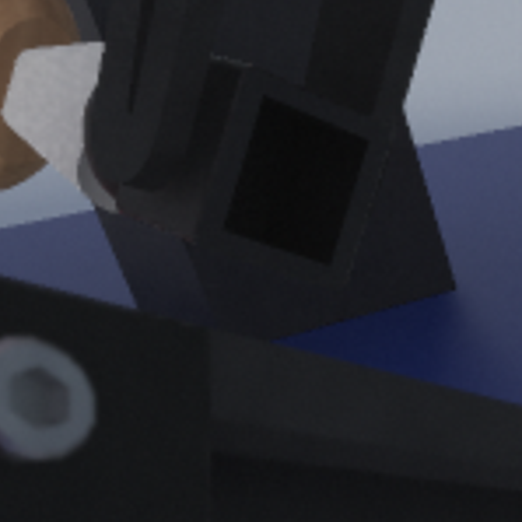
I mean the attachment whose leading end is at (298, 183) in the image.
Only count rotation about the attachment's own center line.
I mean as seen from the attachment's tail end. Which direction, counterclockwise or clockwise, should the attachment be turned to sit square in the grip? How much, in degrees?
5 degrees clockwise
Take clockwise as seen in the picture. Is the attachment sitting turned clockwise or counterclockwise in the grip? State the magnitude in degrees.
5 degrees clockwise
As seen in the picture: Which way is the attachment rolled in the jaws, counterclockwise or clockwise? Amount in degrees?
5 degrees clockwise
